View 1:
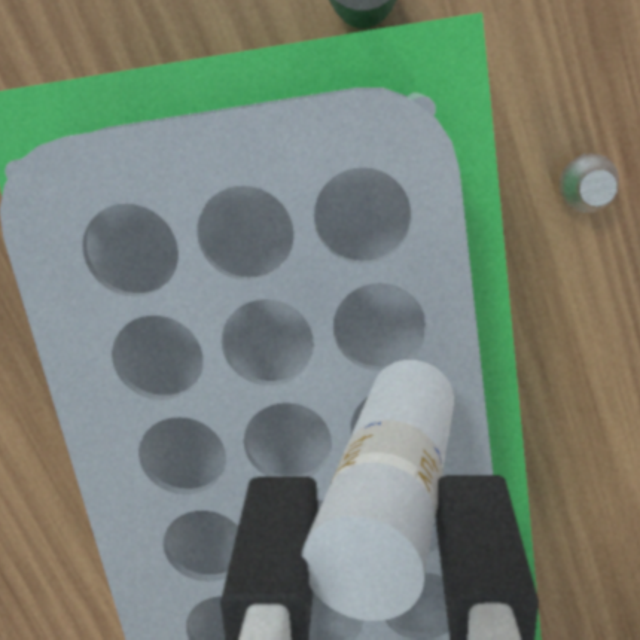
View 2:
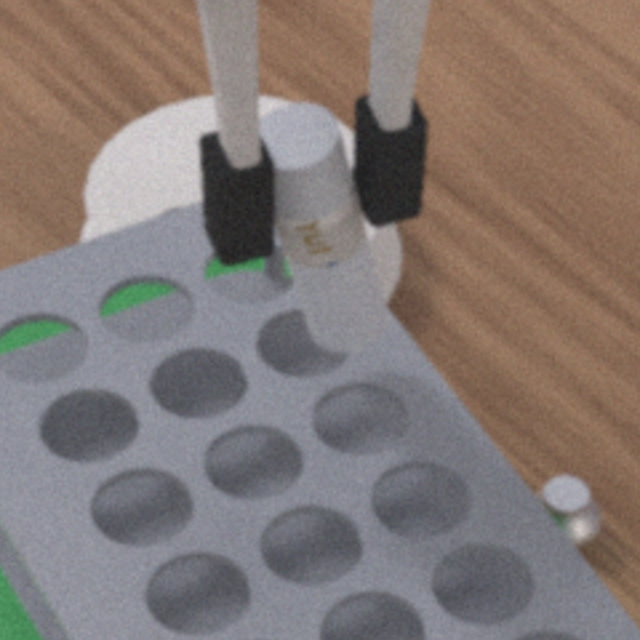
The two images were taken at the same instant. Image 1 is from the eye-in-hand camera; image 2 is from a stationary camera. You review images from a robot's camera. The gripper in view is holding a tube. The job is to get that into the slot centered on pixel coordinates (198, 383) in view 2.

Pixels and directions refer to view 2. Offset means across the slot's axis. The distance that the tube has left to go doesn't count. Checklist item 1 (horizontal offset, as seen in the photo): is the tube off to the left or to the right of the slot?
Right
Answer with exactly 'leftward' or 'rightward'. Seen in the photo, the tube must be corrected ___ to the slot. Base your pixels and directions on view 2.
leftward
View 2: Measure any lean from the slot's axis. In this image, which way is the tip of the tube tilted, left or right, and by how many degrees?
Right, 11 degrees
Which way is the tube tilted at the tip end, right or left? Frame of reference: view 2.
Right
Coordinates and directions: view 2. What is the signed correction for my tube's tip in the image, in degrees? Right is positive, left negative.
-11°
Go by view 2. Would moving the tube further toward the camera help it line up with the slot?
Yes
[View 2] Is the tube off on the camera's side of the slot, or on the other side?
the other side
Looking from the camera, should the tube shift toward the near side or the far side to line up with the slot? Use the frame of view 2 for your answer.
Near side
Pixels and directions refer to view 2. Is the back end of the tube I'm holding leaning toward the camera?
Yes.
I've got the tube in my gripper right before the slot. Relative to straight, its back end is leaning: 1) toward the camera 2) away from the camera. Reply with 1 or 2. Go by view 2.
1
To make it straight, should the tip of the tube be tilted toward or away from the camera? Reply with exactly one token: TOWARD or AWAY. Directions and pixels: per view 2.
TOWARD
